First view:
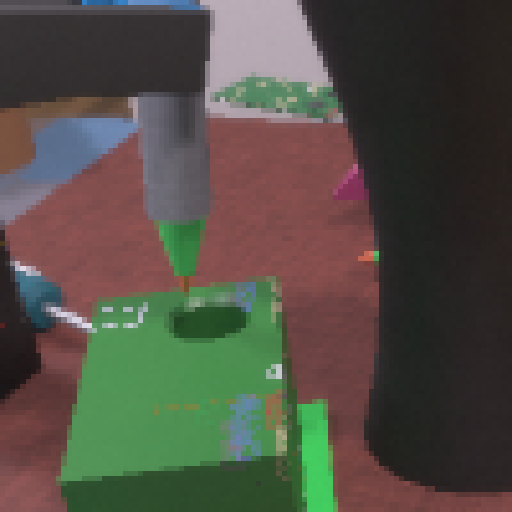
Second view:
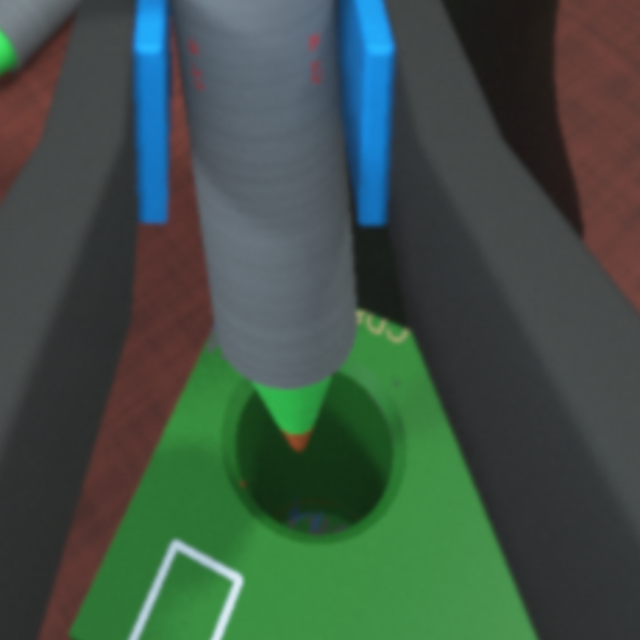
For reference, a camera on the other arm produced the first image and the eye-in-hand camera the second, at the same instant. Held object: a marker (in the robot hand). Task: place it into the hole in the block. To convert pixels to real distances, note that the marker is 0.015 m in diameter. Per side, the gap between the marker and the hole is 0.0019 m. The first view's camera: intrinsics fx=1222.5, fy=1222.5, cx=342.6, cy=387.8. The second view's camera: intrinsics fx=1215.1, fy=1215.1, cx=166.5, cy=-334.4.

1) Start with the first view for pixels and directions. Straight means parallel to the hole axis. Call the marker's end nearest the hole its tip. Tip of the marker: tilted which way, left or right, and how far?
7° to the left
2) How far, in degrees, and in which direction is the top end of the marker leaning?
7° to the right
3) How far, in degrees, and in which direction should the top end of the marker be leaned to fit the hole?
7° to the left
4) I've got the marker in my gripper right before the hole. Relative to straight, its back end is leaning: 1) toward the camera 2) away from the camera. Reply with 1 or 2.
2
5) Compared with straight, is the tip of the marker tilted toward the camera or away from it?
The tip is tilted 4° toward the camera.
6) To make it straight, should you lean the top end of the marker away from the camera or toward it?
toward
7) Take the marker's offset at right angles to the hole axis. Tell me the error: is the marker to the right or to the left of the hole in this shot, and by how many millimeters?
To the left, 4.3 millimeters
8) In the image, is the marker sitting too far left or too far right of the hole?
Left
